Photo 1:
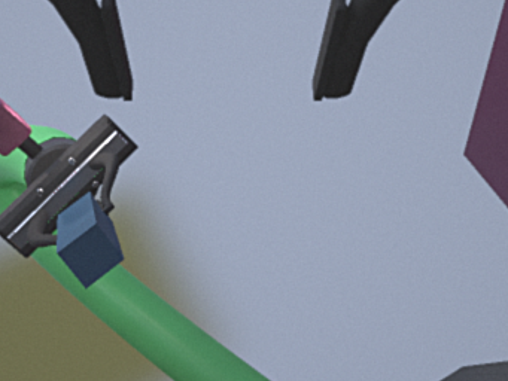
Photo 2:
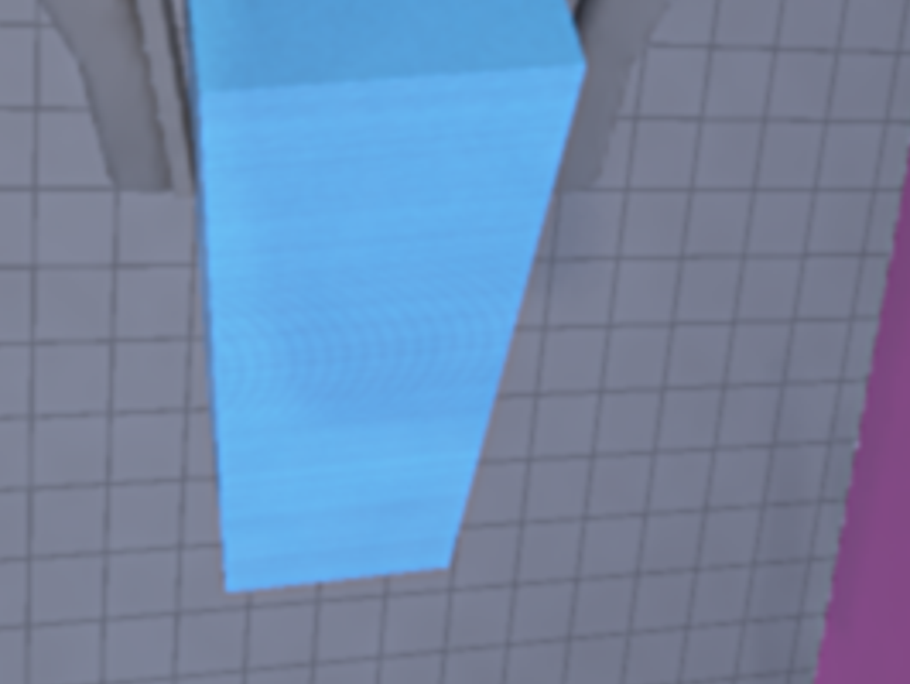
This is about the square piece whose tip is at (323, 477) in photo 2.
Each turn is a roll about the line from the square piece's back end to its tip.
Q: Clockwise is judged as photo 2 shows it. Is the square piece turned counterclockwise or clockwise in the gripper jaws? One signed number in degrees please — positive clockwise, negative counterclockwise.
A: -8
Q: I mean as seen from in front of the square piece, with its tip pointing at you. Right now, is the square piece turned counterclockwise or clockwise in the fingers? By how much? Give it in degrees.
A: 8° clockwise
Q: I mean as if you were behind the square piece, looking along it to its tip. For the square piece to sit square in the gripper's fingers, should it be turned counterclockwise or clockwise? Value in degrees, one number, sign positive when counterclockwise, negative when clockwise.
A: -8
